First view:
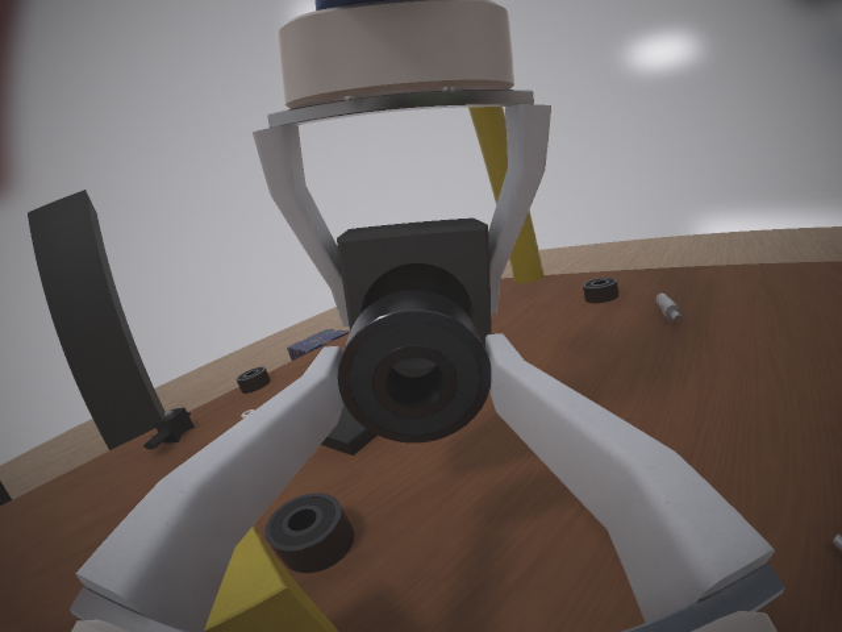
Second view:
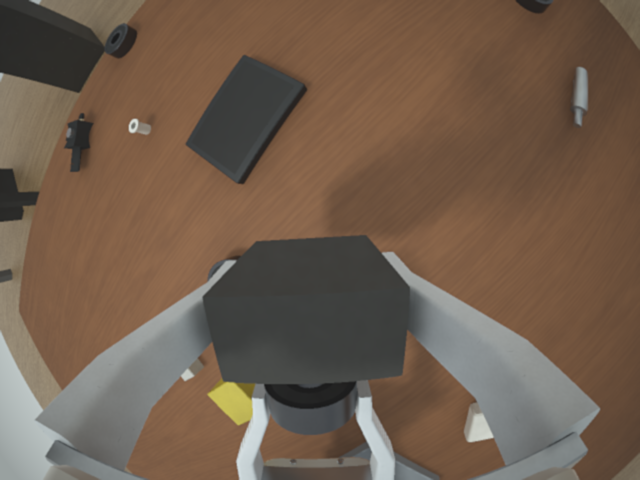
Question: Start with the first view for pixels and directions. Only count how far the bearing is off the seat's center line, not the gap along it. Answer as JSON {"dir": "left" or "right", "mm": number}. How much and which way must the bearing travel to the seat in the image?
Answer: {"dir": "right", "mm": 2.0}

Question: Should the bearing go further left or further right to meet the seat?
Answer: right

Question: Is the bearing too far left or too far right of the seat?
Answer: left

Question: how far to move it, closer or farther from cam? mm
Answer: closer, 2.7 mm
